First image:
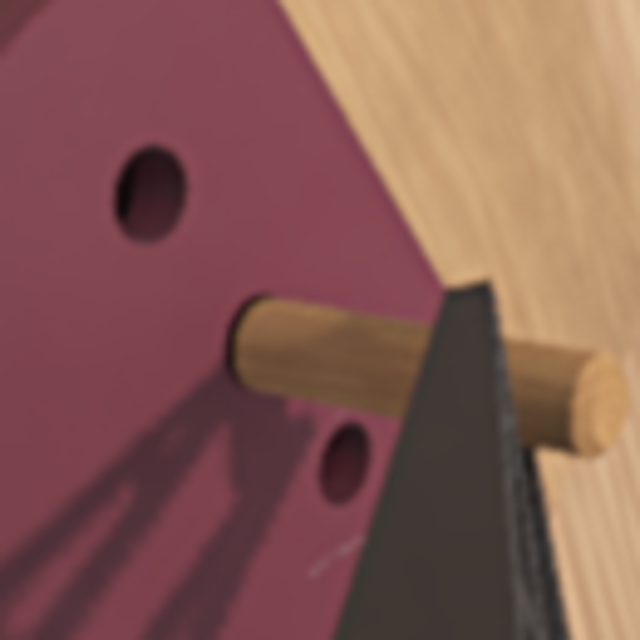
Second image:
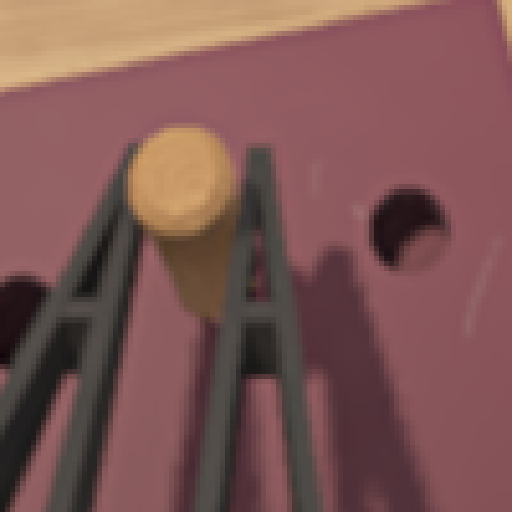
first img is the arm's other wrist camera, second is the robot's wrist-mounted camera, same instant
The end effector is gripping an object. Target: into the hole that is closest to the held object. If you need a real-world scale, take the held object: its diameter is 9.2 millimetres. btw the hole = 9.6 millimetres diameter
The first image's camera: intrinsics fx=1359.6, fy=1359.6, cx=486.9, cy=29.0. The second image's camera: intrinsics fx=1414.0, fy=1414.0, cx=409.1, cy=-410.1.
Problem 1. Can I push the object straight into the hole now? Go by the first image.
Yes. It's lined up and straight, so guide it straight in.
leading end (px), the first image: (257, 342)
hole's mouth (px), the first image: (256, 340)
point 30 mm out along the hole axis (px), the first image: (500, 385)
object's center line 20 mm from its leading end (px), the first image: (413, 371)
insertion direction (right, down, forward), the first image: [-0.84, -0.01, 0.55]
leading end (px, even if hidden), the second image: (216, 276)
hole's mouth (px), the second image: (216, 274)
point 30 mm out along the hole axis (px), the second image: (191, 206)
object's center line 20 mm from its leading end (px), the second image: (201, 233)
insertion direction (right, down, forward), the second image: [-0.03, 0.60, 0.80]
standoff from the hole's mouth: 0.2 mm
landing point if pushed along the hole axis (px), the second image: (217, 276)
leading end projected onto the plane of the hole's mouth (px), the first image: (255, 342)
